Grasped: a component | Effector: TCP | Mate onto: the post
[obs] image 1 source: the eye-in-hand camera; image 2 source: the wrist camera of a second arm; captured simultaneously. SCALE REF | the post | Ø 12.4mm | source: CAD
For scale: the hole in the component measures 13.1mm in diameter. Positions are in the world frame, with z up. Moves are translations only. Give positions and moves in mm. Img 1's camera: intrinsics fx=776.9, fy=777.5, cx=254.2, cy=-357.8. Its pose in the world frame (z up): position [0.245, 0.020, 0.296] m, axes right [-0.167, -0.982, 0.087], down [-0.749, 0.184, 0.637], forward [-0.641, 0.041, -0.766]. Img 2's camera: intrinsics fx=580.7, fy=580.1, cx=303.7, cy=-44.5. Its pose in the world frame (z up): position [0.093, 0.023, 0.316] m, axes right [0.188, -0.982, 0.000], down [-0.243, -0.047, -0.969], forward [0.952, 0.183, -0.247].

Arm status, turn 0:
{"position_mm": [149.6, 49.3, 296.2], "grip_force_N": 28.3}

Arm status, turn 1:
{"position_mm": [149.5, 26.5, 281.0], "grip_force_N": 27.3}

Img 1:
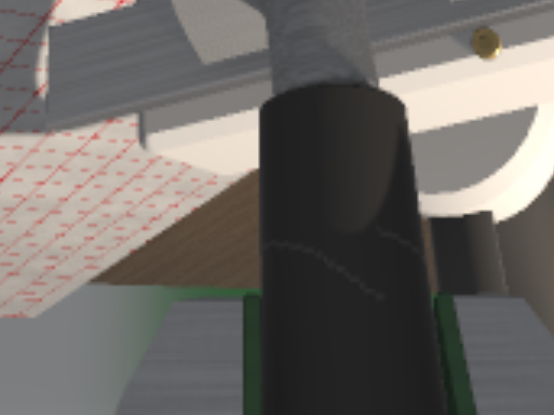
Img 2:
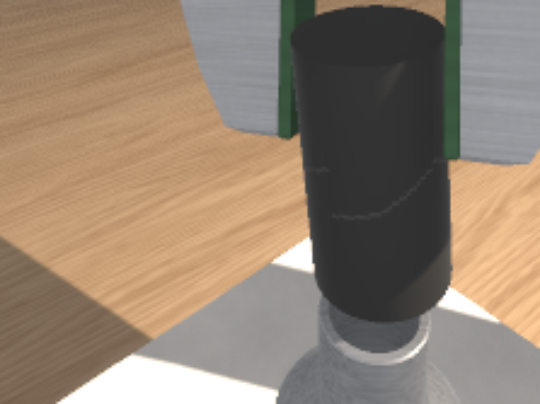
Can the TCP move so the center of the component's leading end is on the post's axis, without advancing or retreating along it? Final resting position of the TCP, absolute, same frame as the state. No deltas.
[145.2, 27.0, 280.9]
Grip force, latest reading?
27.3 N
